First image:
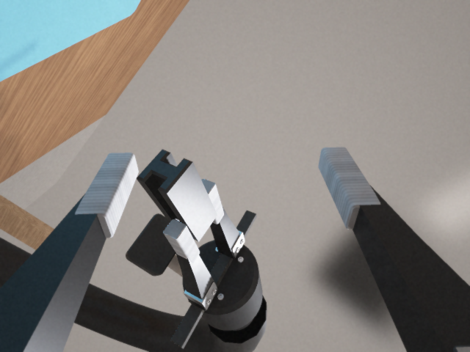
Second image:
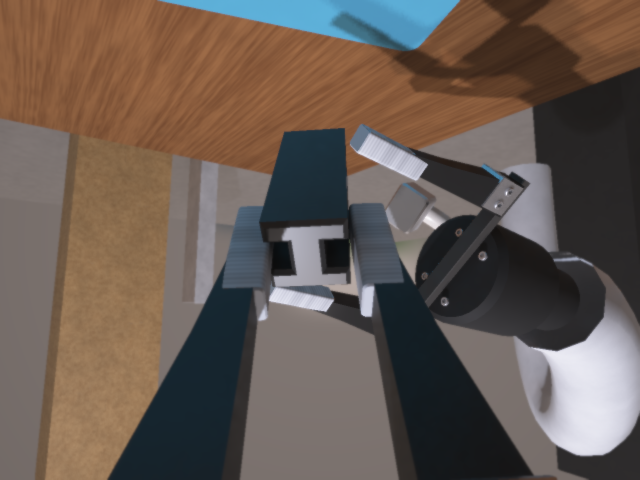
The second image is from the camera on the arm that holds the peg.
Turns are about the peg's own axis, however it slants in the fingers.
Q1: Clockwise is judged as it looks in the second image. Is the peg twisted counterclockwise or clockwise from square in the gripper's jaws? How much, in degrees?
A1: counterclockwise, 4°
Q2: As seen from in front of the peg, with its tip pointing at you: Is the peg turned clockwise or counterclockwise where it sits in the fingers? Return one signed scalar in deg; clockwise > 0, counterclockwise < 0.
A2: 4
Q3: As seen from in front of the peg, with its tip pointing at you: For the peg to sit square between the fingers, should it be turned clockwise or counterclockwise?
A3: counterclockwise
